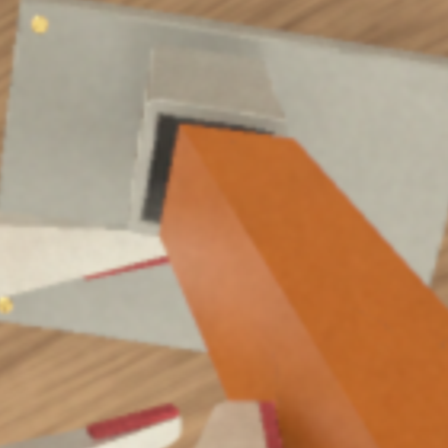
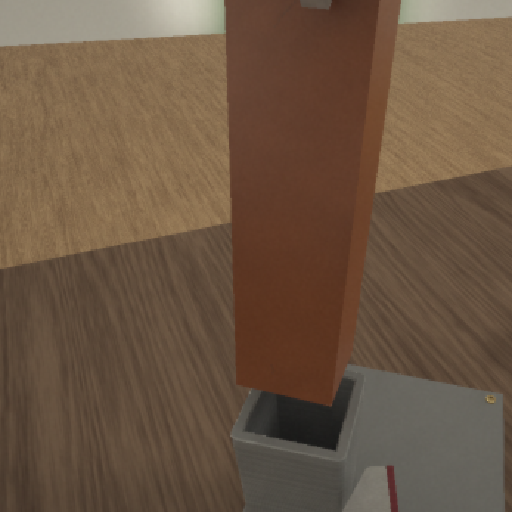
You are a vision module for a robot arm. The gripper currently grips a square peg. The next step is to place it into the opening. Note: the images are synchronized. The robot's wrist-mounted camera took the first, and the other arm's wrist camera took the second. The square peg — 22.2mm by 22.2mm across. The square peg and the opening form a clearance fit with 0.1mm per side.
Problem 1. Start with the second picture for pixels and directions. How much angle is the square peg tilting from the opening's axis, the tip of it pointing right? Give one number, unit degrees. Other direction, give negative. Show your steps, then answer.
Tip at [298, 367]
50 mm back along its center line: [311, 150]
If it were straight, that would be at [291, 167]
The difference has a component of 21.7 px right
At about 5.73 px/mm, that's 21.7 / 5.73 = 3.8 mm
Its tail end leans asin(3.8 / 50) = 4° that way, so its tip points left
Answer: -4
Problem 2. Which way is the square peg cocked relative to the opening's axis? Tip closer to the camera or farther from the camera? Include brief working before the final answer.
If it were straight, the square peg would be seen about 42° from end-on
It's seen about 53° from end-on
Its tail end leans 53 - 42 = 11° farther from the camera, so its tip points closer to the camera
Answer: Closer
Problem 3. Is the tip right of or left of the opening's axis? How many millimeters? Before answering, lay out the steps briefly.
Tip at [298, 367], opening at [302, 403]
Gap along the axis ≈ 9.5 mm
Pushed straight in, it lands at [298, 392]
Its miss has a component of 3.1 px left
Scale that way ≈ 3.96 px/mm
Offset = 3.1 / 3.96 = 0.8 mm
Answer: 0.8 mm left
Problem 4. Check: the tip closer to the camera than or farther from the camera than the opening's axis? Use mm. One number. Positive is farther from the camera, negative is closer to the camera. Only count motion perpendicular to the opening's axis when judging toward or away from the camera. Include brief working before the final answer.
The second picture: tip at [298, 367], opening at [302, 403]
The first picture: tip at [226, 187], opening at [206, 177]
Let g be the gap along the axis, d the offset away from the second picture's camera, and s the offset to the right in the second picture
s ≈ -0.8 mm
In the second picture it looks 8.7 mm out along the axis: 0.62 g + 0.79 d = 8.7
In the first picture it looks 3.6 mm across the axis (right is positive): 1.0 d + 0.06 s = 3.6
Solving: g = 9.4 mm, d = 3.6 mm
Answer: +3.6
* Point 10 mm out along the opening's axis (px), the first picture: [207, 194]
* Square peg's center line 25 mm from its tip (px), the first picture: [261, 242]
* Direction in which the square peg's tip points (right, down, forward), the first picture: [-0.17, -0.34, 0.92]
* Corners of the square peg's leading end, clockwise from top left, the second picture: [270, 334], [352, 352], [331, 406], [236, 384]
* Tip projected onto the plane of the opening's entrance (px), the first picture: [224, 171]
